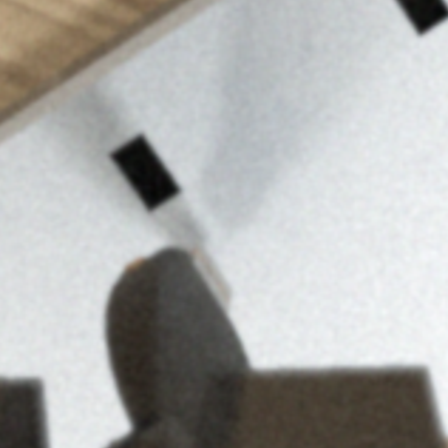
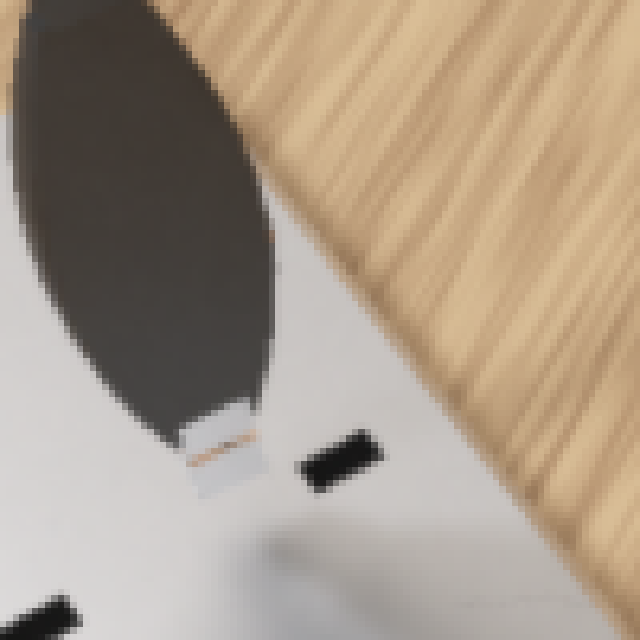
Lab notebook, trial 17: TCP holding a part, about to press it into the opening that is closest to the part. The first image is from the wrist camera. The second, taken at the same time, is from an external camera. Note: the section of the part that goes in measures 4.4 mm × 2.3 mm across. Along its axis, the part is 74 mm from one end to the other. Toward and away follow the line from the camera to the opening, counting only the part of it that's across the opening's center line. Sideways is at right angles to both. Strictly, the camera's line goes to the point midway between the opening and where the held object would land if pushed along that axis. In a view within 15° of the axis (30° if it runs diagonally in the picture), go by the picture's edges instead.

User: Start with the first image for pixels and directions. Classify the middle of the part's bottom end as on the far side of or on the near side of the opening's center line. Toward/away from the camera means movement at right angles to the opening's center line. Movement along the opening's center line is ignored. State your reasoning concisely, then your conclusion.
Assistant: The first image: tip at [202, 270], opening at [145, 172]
The second image: tip at [227, 474], opening at [340, 461]
Let g be the gap along the axis, d the offset away from the first image's camera, and s the offset to the right in the first image
s ≈ 4.3 mm
In the first image it looks 6.1 mm out along the axis: 0.27 g + 0.96 d - 0.04 s = 6.1
In the second image it looks 1.2 mm out along the axis: 0.63 g + 0.31 d - 0.72 s = 1.2
Solving: g = 4.2 mm, d = 5.4 mm
So: Far side

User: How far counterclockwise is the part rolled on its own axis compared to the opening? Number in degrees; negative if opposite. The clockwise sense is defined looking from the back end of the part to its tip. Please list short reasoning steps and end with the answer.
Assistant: Across its tip, its midline runs from [188, 278] to [216, 262]
Matched to the opening, that would run from [188, 279] to [216, 261]
So it's rolled about 2° clockwise
So: -2

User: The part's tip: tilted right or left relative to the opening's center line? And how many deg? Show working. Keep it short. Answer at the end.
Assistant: Tip at [202, 270]
30 mm back along its center line: [177, 412]
If it were straight, that would be at [197, 425]
The difference has a component of 20.5 px left
At about 17.17 px/mm, that's 20.5 / 17.17 = 1.2 mm
Its back end leans asin(1.2 / 30) = 2° that way, so its tip points right
So: Right, 2°

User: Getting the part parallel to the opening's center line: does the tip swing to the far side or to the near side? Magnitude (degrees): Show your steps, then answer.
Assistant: Tip at [202, 270]
30 mm back along its center line: [177, 412]
If it were straight, that would be at [197, 425]
The difference has a component of 10.8 px to the near side
At about 16.12 px/mm, that's 10.8 / 16.12 = 0.7 mm
Its back end leans asin(0.7 / 30) = 1° that way, so its tip points to the far side
So: Near side, 1°
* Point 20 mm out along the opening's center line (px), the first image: [136, 258]
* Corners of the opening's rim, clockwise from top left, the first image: [107, 154], [142, 131], [183, 191], [149, 213]
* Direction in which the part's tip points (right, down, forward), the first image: [-0.03, -0.37, 0.93]
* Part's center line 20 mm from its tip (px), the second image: [155, 247]
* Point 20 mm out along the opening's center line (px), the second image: [270, 249]
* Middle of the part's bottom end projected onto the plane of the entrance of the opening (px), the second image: [243, 516]
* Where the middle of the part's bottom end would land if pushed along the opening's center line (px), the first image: [202, 252]

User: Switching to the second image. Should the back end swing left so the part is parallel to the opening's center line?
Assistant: Yes

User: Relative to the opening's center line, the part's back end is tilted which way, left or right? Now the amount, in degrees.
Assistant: Right, 2°
